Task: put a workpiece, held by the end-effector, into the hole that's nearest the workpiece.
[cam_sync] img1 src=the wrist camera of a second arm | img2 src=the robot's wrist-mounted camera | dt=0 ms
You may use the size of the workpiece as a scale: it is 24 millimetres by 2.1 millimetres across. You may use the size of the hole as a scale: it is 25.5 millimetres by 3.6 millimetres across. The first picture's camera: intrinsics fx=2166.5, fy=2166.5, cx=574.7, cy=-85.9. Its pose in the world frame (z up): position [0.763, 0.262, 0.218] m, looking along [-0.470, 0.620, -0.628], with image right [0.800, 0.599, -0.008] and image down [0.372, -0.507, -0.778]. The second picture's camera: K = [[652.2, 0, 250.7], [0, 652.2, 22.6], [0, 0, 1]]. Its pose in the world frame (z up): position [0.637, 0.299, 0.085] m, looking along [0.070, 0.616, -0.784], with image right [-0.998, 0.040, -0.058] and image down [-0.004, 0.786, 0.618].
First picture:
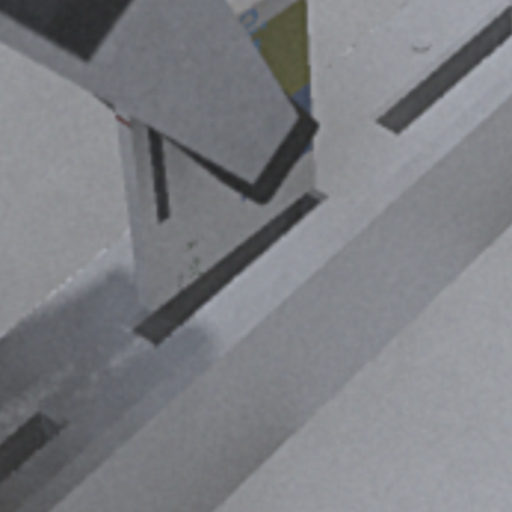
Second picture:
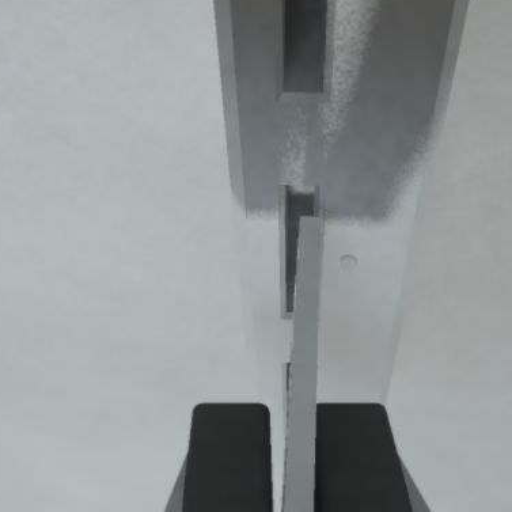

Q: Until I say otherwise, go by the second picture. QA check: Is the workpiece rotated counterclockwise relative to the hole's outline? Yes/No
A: No
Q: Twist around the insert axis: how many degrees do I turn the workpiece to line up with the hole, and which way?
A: 2°, counterclockwise
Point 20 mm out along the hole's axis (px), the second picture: x=301, y=462
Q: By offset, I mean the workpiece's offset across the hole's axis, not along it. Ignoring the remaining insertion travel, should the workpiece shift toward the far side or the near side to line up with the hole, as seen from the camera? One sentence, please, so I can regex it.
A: It should shift toward the near side.
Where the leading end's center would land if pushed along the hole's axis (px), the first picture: x=231, y=253
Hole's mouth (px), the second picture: x=301, y=260
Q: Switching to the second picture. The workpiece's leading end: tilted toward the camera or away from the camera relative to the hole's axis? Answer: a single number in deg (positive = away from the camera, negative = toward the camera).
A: -1
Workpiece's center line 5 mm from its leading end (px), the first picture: x=227, y=211
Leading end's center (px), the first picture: x=230, y=243
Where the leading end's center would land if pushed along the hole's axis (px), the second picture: x=304, y=264
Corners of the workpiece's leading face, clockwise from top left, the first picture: x=139, y=303, x=301, y=177, x=315, y=186, x=153, y=313
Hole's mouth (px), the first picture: x=229, y=259
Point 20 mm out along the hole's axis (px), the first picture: x=208, y=126
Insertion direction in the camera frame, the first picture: [0.01, 0.78, 0.63]
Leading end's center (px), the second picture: x=304, y=277
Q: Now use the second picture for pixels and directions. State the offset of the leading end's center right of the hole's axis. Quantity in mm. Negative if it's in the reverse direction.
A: +0.4
